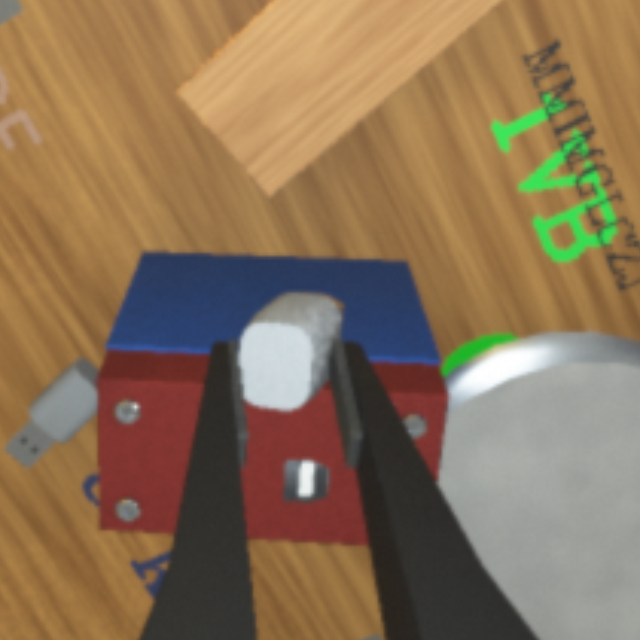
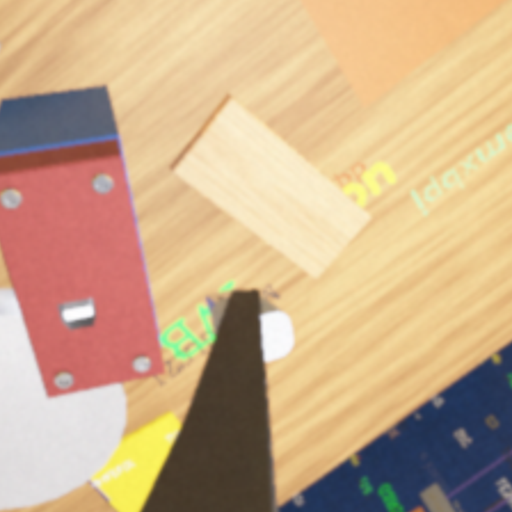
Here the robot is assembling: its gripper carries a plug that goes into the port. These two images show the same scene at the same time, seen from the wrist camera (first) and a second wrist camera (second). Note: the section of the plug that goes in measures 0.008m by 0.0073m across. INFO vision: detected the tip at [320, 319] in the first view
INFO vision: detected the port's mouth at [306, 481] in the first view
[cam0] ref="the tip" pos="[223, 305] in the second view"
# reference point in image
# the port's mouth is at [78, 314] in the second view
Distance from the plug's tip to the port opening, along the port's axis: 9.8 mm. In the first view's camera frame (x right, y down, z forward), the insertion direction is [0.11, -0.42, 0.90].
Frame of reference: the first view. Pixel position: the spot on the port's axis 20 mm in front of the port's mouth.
[309, 543]
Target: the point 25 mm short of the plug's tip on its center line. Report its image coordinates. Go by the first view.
[283, 357]
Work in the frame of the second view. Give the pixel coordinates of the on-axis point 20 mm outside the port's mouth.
[79, 358]
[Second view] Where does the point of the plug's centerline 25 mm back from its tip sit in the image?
[257, 332]
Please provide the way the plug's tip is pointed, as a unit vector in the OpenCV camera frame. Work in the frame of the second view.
[-0.36, -0.23, 0.90]
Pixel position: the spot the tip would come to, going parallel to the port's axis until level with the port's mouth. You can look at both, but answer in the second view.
[216, 287]
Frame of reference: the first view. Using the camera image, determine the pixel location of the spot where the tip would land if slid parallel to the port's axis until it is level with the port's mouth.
[318, 298]
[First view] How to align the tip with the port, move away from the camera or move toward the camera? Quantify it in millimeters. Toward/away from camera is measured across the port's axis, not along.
away, 34.0 mm
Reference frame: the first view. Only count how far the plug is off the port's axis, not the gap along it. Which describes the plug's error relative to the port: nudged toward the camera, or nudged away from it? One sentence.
It's nudged toward the camera.
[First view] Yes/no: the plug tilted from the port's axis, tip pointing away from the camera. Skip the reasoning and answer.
yes
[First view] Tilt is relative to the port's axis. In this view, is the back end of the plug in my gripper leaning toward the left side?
Yes
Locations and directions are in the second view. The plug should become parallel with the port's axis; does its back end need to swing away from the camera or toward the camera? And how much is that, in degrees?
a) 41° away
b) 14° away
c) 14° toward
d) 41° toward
b
